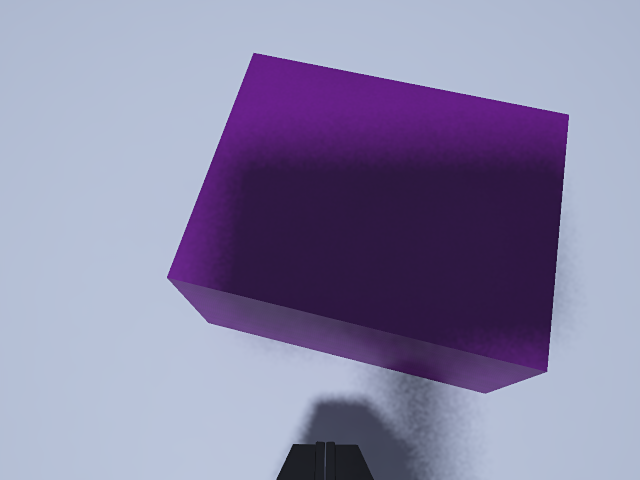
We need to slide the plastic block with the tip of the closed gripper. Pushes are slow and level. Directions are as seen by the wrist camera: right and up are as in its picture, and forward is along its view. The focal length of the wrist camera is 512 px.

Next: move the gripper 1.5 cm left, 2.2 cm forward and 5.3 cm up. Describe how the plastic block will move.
It slides, and turns clockwise by about 35° (seen from above).

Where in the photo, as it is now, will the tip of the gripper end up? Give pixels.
[260, 194]

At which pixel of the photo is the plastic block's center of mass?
[372, 228]
